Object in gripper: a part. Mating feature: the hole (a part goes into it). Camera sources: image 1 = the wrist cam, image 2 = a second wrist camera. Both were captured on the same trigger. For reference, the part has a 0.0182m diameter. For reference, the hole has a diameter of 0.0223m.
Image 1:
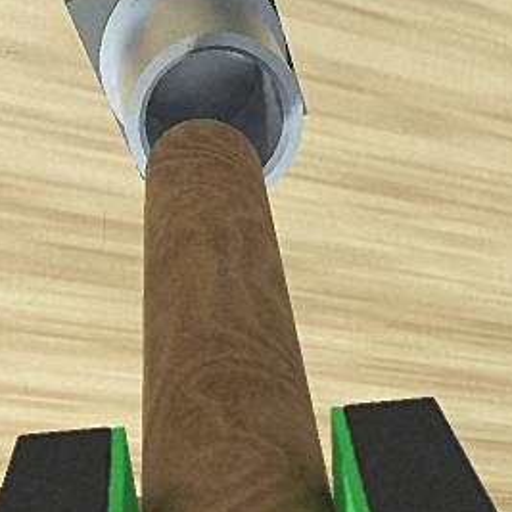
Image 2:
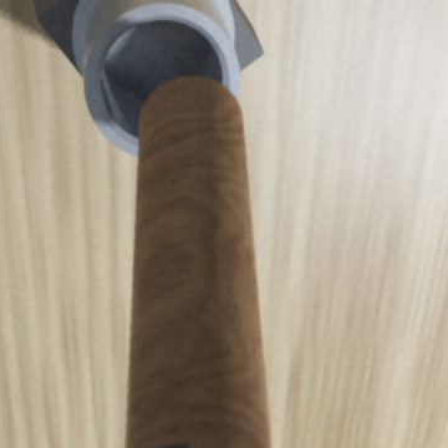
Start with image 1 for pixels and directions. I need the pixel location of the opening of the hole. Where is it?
(216, 126)
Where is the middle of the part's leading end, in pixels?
(204, 180)
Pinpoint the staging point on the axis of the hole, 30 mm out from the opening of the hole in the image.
(249, 220)
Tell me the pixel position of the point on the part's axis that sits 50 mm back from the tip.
(219, 332)
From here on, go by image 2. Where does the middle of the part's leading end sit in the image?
(191, 124)
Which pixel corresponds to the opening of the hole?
(162, 86)
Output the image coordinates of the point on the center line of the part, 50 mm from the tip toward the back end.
(195, 323)
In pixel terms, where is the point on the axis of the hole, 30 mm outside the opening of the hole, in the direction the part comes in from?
(176, 161)
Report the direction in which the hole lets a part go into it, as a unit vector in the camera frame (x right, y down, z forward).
[-0.08, -0.68, 0.73]
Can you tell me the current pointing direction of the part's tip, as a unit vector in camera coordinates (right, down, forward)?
[0.00, -0.78, 0.63]
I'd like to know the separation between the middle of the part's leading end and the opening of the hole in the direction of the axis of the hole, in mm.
10.8 mm
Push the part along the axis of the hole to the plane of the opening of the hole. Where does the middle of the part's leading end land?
(185, 99)
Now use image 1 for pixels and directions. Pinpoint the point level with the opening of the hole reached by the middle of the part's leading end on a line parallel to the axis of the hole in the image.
(193, 148)
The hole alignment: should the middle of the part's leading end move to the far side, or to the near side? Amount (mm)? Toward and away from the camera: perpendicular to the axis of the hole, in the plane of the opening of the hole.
near side, 2.1 mm
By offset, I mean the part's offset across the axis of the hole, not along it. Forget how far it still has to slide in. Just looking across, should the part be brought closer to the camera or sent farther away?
closer
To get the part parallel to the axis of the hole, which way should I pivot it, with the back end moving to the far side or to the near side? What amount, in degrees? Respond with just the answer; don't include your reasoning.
far side, 8 degrees
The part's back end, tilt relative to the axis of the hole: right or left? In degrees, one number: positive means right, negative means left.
-4
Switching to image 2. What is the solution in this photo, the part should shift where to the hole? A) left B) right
A
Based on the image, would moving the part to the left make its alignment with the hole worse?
No
